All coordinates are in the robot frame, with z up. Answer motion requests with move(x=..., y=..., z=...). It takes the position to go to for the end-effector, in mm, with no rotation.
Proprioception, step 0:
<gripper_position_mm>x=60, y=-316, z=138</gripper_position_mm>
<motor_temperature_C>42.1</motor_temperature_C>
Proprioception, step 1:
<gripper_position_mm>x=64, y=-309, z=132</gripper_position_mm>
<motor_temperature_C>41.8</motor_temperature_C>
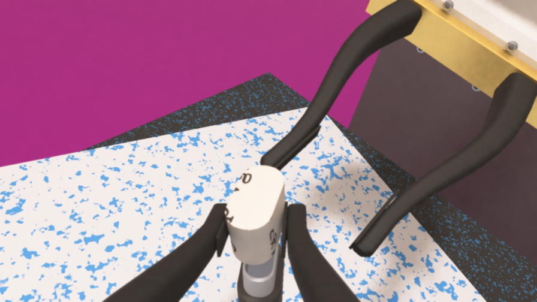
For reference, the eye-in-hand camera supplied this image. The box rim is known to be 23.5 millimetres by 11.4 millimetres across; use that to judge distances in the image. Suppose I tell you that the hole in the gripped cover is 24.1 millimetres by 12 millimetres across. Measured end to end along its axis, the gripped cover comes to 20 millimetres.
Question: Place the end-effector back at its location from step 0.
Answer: move(x=60, y=-316, z=138)

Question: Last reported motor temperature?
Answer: 41.8 C
